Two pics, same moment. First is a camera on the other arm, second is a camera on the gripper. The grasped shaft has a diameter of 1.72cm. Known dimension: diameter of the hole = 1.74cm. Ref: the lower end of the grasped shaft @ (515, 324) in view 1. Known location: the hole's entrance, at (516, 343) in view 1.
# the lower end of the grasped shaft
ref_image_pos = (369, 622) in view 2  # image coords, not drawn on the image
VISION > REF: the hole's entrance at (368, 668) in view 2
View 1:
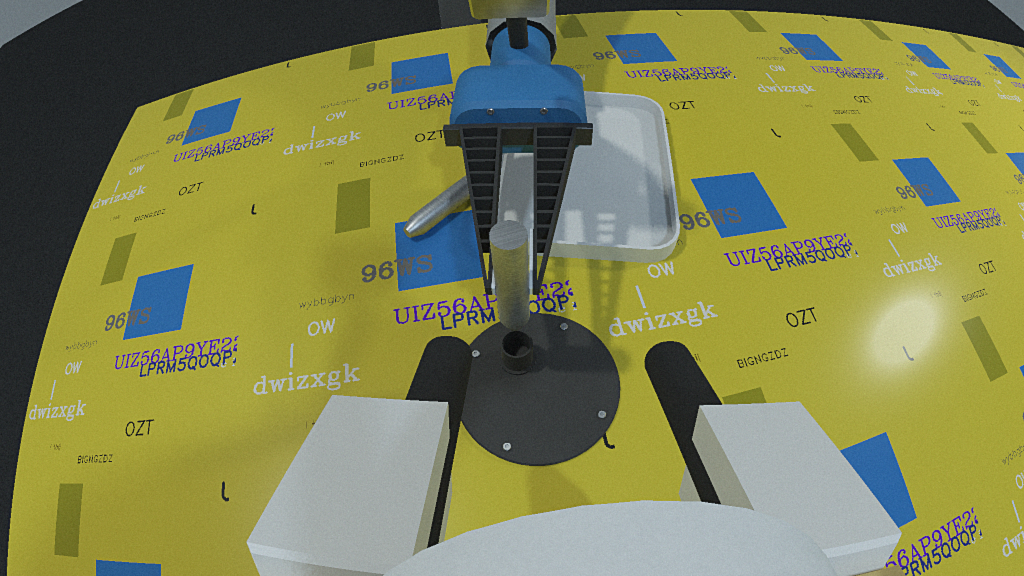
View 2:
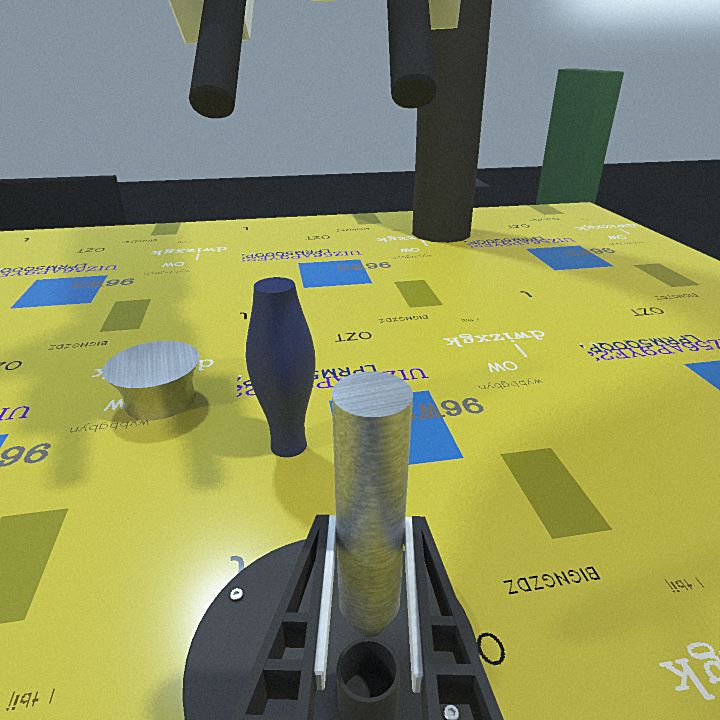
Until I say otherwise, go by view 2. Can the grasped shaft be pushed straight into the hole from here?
Yes. It's lined up and straight, so slide it straight in.
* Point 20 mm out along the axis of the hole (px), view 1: (515, 327)
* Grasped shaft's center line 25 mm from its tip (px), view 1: (513, 300)
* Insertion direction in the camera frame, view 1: [0.04, 0.56, 0.83]
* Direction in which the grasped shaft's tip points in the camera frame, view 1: [0.04, 0.56, 0.83]
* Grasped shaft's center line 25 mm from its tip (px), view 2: (369, 565)
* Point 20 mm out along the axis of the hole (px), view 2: (368, 629)
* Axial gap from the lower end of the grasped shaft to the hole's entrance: 23 mm
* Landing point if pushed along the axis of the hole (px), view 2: (368, 668)
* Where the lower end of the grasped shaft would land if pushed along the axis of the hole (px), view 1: (516, 343)
